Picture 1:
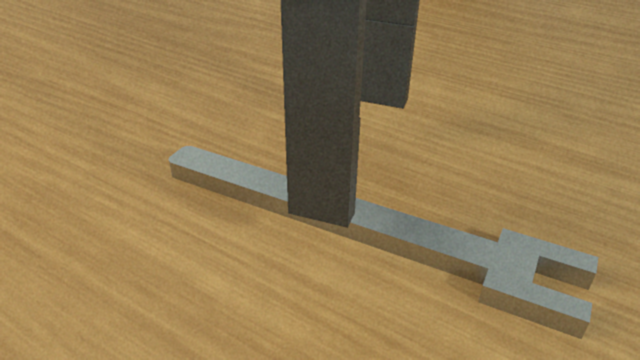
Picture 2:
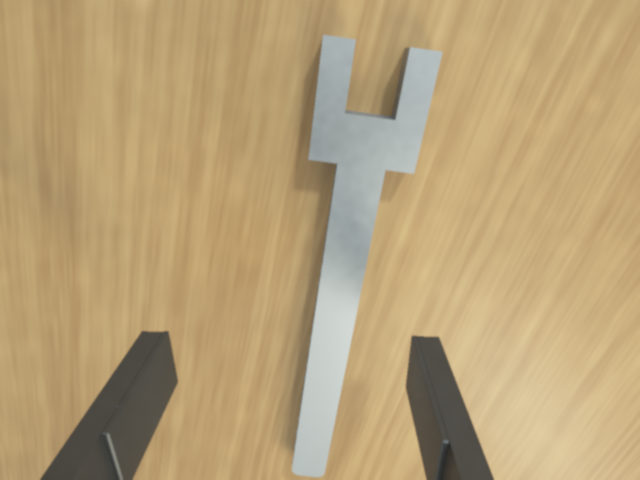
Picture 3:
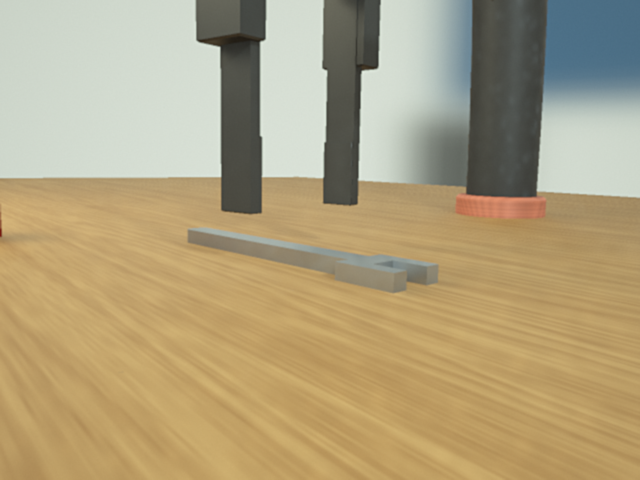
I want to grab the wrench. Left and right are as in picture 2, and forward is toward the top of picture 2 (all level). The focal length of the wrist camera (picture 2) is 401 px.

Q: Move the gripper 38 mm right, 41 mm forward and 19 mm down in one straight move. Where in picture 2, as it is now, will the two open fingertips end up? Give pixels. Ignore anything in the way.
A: (295, 215) and (532, 218)

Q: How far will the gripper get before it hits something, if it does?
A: All the way

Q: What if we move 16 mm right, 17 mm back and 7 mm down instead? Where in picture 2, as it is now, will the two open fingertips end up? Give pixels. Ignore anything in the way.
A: (235, 380) and (447, 384)

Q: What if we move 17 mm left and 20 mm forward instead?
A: (107, 303) and (356, 307)

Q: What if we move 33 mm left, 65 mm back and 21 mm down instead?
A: (138, 440) and (309, 444)

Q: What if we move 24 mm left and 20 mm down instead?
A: (128, 319) and (331, 322)

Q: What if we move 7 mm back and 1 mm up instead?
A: (176, 377) and (406, 382)

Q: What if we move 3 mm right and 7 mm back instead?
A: (185, 375) and (414, 379)
